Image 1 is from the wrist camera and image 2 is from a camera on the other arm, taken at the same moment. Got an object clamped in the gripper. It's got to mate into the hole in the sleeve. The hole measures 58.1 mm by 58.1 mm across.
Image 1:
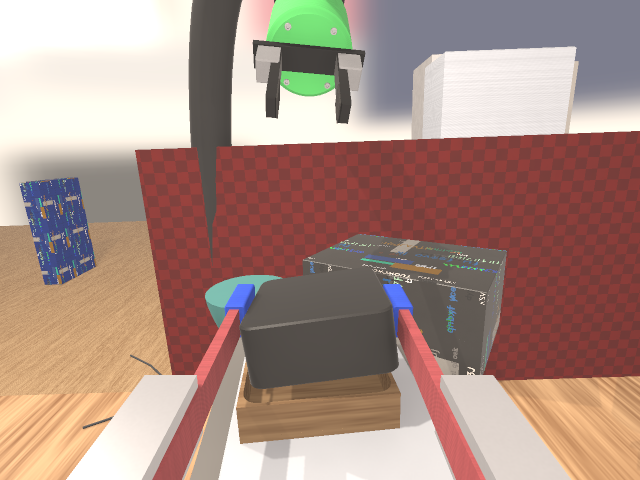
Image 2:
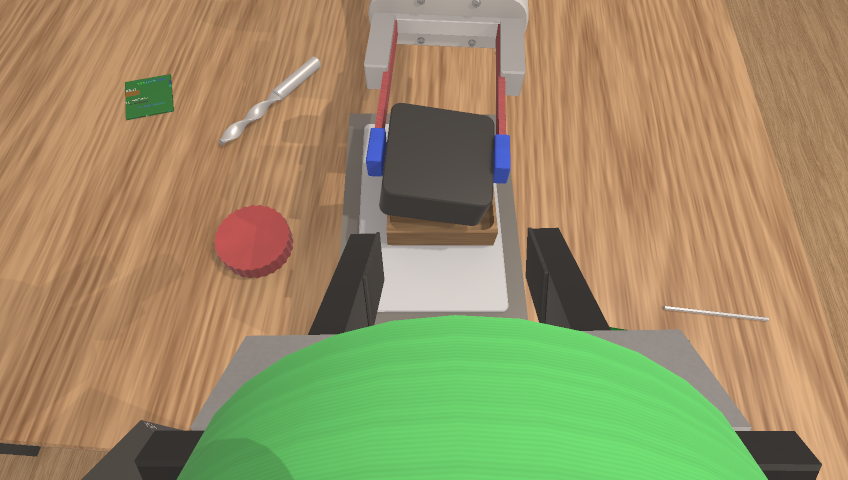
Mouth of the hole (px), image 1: (313, 353)
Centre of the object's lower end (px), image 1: (324, 344)
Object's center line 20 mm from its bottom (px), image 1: (317, 302)
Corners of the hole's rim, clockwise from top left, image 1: (255, 326), (363, 318), (395, 390), (241, 404)
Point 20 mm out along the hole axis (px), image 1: (312, 313)
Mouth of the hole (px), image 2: (440, 185)
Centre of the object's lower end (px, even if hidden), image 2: (433, 176)
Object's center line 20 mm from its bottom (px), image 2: (439, 157)
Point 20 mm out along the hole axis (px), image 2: (443, 164)
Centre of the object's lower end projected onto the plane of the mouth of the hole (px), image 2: (432, 181)
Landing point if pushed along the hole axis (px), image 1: (324, 355)

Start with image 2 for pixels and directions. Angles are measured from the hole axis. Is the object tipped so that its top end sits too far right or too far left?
right

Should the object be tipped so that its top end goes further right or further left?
left

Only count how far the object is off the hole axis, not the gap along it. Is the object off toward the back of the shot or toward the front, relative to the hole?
Toward the back

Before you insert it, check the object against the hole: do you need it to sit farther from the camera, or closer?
Closer

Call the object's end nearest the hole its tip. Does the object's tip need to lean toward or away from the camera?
It needs to lean toward the camera.

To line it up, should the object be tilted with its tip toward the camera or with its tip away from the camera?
Tilt it 3° with its tip toward the camera.

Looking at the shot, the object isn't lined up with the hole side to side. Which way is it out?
Left

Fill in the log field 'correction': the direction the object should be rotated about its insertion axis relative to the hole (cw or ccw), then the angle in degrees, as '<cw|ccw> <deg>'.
ccw 5
